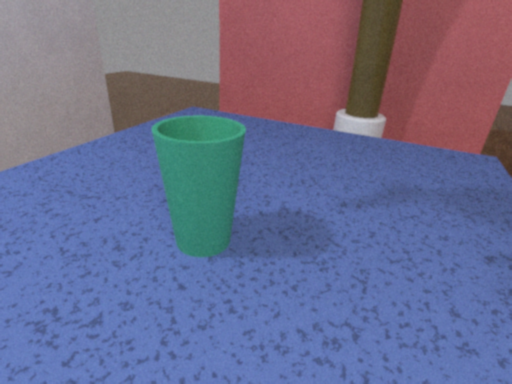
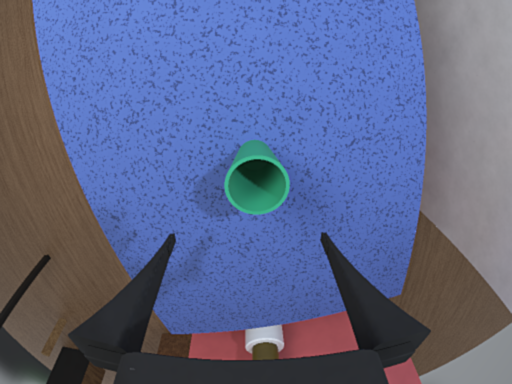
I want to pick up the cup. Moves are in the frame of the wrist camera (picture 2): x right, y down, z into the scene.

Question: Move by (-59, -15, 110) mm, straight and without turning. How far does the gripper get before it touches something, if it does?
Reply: About 106 mm

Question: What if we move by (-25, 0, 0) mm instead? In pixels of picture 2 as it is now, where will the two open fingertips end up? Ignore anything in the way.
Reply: (140, 235) and (282, 236)

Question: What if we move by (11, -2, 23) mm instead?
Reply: (199, 229) and (326, 227)

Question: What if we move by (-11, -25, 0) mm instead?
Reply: (159, 198) and (305, 197)

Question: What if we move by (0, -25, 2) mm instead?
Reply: (175, 197) and (320, 196)

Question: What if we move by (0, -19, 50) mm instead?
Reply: (194, 203) and (305, 202)

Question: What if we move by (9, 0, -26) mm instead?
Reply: (176, 246) and (348, 243)

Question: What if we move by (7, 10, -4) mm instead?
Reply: (184, 254) and (331, 252)

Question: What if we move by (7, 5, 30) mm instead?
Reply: (196, 237) and (319, 235)
